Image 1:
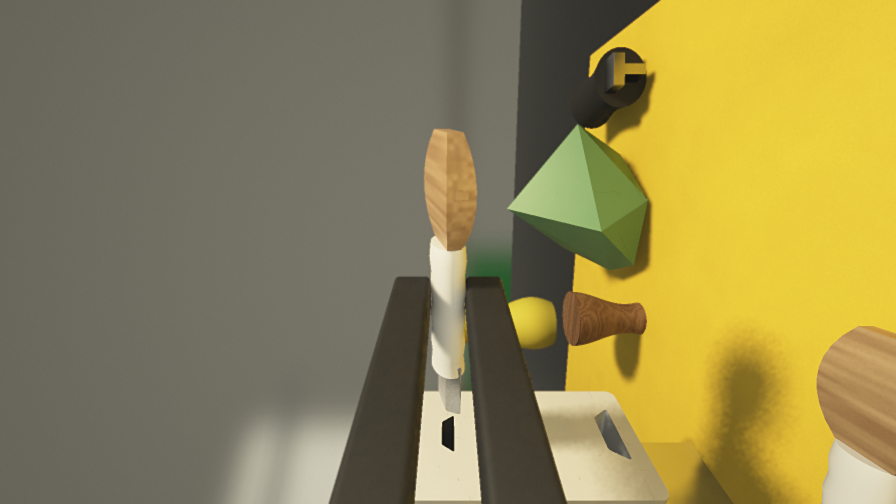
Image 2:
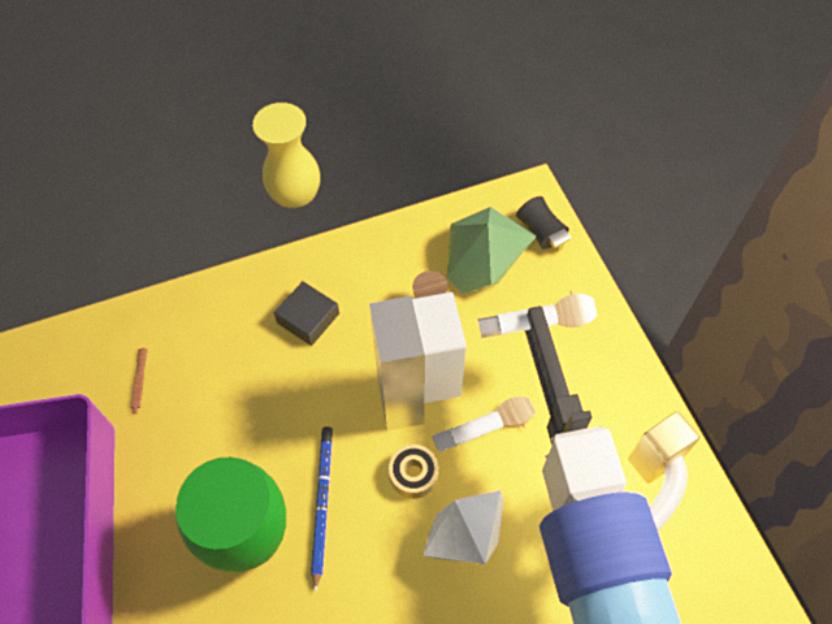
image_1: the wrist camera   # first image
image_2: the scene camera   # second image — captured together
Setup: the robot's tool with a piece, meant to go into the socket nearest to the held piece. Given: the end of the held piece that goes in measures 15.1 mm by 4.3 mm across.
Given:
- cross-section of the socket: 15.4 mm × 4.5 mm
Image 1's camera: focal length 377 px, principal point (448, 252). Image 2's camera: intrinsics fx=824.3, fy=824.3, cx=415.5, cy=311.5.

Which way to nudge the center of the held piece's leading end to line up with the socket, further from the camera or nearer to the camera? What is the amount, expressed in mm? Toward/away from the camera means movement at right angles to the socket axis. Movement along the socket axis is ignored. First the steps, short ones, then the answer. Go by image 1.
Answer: Image 1: tip at (447, 399), socket at (448, 432)
Image 2: tip at (479, 328), socket at (457, 330)
Let g be the gap along the axis, d the offset away from image 1's camera, and s the offset to the right in image 1
s ≈ 0.0 mm
In image 1 it looks 10.1 mm out along the axis: 0.68 g + 0.74 d = 10.1
In image 2 it looks 16.1 mm out along the axis: 0.99 g - 0.06 d - 0.12 s = 16.1
Solving: g = 16.2 mm, d = -1.2 mm
Answer: Further, 1.2 mm

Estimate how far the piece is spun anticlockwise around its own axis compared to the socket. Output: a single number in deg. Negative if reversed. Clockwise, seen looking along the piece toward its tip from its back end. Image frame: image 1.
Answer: 16

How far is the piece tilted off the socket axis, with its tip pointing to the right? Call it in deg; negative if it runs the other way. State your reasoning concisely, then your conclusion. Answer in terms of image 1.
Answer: Tip at (447, 399)
50 mm back along its center line: (447, 263)
If it were straight, that would be at (447, 263)
The difference has a component of 0.0 px to the right
At about 3.47 px/mm, that's 0.0 / 3.47 = 0.0 mm
Its back end leans asin(0.0 / 50) = 0° that way
Answer: 0

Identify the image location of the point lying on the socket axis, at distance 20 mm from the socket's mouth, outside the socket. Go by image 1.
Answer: (448, 388)

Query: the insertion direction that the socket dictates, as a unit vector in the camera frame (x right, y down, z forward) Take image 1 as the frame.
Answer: [0.00, 0.93, 0.37]

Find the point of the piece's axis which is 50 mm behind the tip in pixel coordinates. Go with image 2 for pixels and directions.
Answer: (546, 316)

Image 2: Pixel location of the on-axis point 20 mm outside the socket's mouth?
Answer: (484, 325)

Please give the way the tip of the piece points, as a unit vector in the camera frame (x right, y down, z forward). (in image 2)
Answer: [-0.98, 0.17, -0.09]

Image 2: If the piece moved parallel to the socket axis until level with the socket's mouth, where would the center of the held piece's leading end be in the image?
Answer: (457, 332)

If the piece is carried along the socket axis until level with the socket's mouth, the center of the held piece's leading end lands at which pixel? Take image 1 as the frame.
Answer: (447, 435)
